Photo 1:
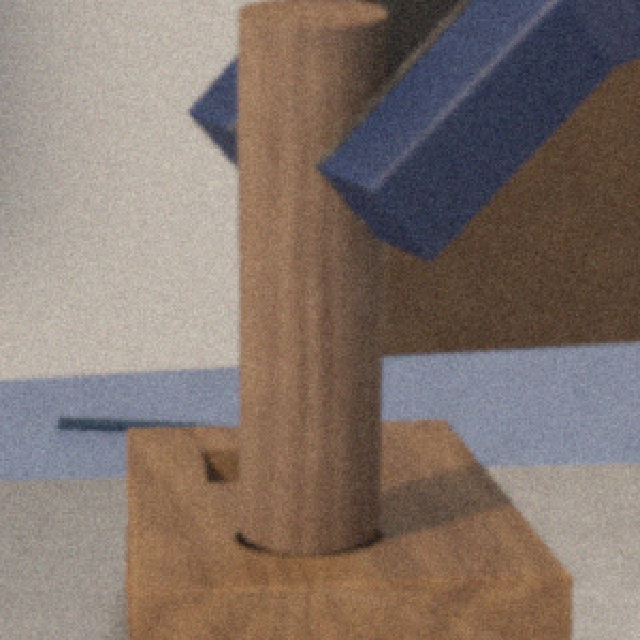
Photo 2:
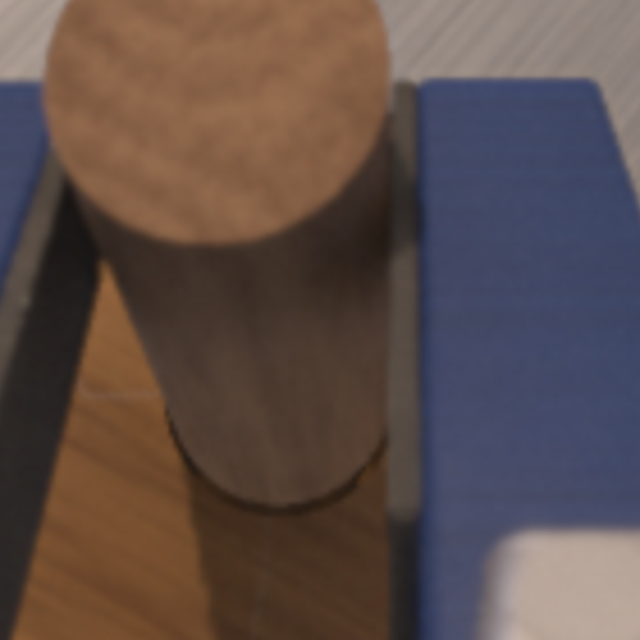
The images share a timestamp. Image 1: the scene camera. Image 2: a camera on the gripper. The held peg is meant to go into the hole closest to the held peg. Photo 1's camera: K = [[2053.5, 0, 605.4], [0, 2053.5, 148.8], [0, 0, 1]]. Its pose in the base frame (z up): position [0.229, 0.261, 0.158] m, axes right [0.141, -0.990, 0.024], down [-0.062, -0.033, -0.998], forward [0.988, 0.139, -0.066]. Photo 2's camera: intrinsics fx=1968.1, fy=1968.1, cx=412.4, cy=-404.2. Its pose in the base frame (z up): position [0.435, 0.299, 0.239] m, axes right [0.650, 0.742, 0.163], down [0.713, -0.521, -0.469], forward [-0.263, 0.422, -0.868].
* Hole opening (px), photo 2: (283, 386)
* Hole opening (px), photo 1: (309, 536)
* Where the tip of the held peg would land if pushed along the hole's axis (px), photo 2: (280, 385)
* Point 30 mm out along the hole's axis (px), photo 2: (345, 315)
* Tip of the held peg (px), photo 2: (282, 382)
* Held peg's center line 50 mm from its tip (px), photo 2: (224, 101)
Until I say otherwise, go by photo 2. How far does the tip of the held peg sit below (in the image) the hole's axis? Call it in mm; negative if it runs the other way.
0
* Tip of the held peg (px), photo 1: (310, 522)
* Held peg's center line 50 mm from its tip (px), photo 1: (312, 50)
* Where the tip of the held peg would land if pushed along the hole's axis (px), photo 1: (310, 537)
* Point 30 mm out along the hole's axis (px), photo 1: (313, 248)
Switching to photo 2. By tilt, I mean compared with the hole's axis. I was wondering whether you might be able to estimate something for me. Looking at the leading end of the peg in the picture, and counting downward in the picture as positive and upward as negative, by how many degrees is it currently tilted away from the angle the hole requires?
+6°
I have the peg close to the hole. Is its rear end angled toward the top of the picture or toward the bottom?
Top
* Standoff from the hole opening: 2 mm
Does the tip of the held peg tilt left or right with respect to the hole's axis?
Right
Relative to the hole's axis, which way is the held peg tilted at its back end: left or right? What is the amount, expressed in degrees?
Left, 9 degrees
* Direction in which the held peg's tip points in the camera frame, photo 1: [-0.04, 0.97, 0.26]
